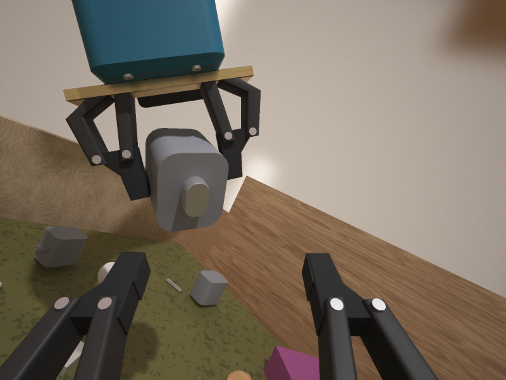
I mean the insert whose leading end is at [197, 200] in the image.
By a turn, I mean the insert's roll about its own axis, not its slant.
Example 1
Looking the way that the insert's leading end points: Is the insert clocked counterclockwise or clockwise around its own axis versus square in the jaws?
counterclockwise
